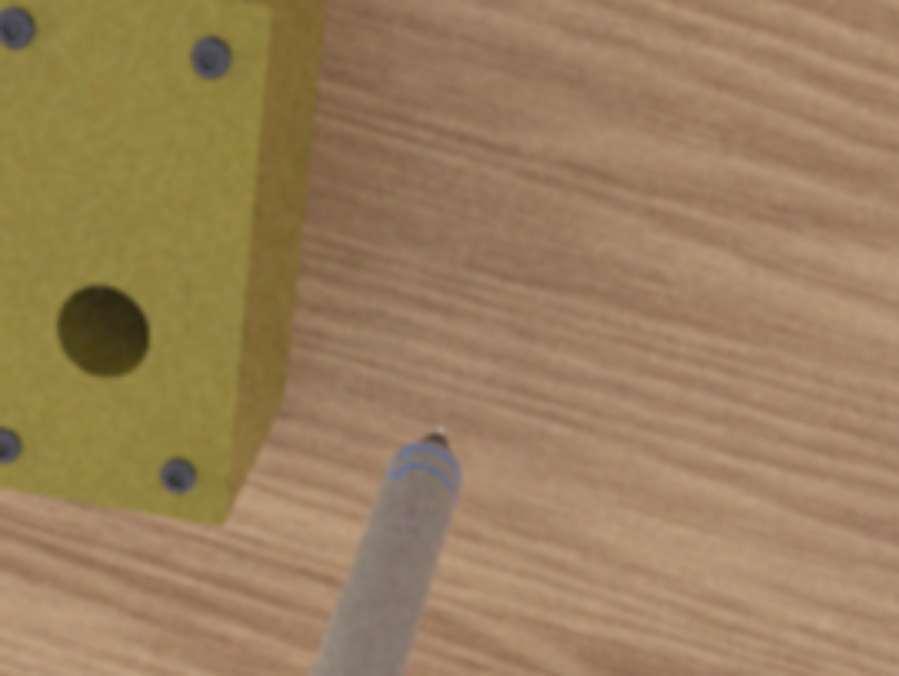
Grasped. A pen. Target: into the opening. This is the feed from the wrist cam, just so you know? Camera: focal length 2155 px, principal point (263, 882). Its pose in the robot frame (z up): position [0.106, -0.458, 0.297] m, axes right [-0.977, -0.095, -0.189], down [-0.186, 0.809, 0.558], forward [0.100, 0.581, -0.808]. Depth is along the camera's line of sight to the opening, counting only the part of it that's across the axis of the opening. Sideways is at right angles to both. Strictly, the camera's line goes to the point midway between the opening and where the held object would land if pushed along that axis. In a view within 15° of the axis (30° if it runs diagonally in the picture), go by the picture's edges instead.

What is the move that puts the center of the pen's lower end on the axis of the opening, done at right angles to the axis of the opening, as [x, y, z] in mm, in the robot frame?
[37.8, -2.1, 0.0]
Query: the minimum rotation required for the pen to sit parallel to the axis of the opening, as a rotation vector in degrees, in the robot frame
[0, -1, 0]
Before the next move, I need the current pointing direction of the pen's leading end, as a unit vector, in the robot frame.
[-0.01, 0.00, -1.00]
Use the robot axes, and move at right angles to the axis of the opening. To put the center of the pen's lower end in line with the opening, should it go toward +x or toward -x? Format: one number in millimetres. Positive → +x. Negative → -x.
38
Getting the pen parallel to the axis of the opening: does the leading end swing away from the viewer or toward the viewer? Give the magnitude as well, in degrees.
0 degrees
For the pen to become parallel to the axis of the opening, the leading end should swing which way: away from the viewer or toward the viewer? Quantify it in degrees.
0 degrees
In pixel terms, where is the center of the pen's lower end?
(440, 430)
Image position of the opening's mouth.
(103, 332)
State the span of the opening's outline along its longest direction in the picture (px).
99 px
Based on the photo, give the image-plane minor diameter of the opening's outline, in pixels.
88 px
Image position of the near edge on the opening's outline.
(121, 290)
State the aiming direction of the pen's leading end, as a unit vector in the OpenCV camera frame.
[0.20, -0.56, 0.81]
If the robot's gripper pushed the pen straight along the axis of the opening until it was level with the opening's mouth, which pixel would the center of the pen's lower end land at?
(447, 408)
